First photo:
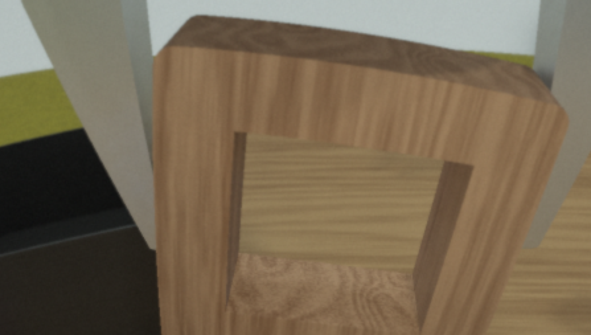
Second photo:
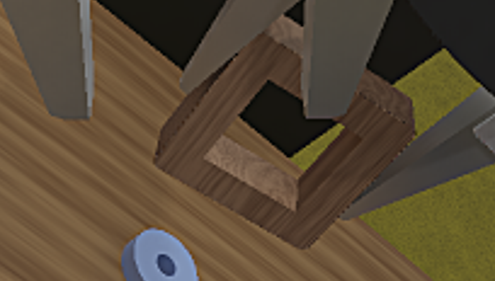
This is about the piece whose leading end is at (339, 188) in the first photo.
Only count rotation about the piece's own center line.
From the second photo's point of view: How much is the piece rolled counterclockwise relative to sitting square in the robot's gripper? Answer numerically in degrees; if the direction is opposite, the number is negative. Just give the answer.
9
